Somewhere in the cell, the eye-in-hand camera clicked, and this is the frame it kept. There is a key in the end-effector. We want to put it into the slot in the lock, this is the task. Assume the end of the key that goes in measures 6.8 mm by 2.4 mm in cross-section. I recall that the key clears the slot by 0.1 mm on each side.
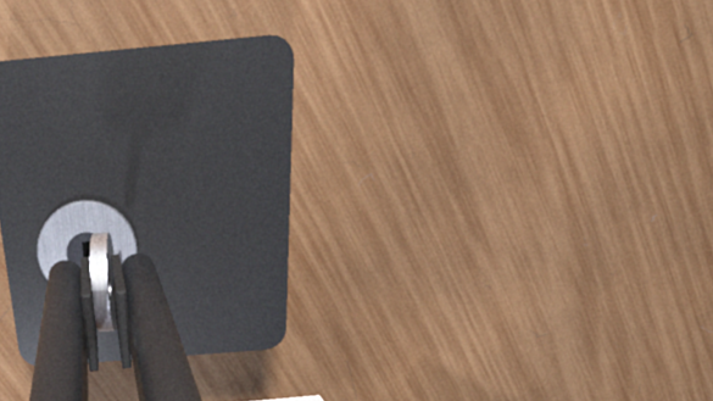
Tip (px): [118, 260]
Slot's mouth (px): [87, 252]
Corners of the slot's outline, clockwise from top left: [81, 241], [90, 241], [92, 263], [83, 264]
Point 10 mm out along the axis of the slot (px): [85, 260]
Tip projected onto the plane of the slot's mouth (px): [117, 248]
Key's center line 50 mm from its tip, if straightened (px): [119, 318]
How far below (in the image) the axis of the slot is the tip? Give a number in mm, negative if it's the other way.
-1.3
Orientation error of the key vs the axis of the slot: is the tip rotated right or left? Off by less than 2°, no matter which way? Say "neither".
Right
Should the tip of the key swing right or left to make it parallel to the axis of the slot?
Left
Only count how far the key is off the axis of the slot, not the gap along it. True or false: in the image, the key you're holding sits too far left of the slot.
False
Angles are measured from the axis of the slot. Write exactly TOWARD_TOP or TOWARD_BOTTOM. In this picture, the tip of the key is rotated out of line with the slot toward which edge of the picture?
TOWARD_BOTTOM
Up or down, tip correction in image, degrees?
Up 7°
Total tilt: 8°
